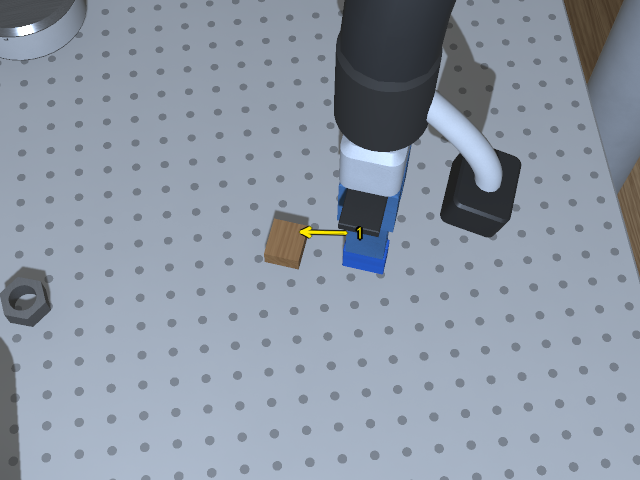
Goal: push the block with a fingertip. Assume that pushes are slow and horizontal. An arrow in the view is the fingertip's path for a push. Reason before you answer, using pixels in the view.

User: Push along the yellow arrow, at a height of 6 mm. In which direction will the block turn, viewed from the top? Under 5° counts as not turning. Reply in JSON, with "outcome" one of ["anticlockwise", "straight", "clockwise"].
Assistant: Center of mass: (286, 244)
Path: (345, 233) to (301, 231)
Looking along the push, its line passes 9 mm right of the center of mass.
Pushing on the right turns it counterclockwise.
Answer: {"outcome": "anticlockwise"}
